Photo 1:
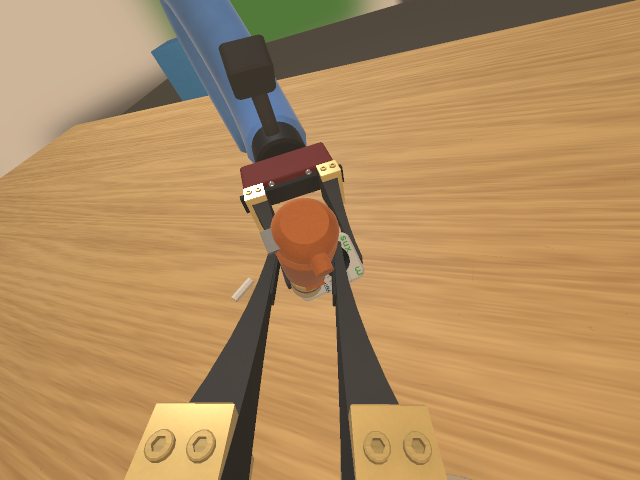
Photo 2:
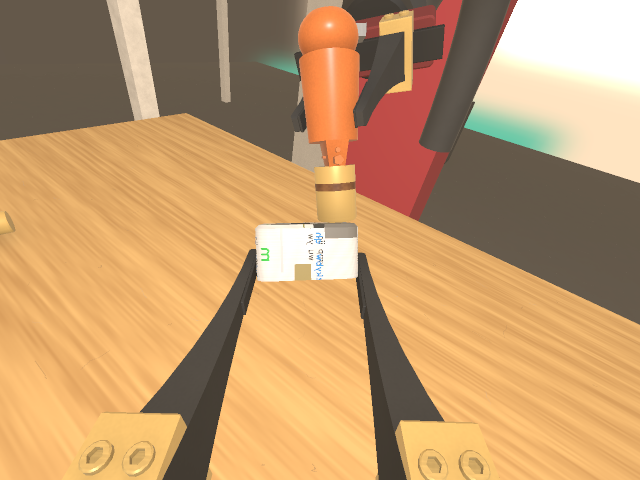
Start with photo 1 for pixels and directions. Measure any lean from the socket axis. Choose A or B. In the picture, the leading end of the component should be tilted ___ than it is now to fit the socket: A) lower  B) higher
B
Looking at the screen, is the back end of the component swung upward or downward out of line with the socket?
upward
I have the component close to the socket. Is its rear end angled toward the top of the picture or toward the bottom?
Top
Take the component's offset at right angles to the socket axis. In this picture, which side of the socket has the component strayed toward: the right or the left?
It has strayed toward the left.
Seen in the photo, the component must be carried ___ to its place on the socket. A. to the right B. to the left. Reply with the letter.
A
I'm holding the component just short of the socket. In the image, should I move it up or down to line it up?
up
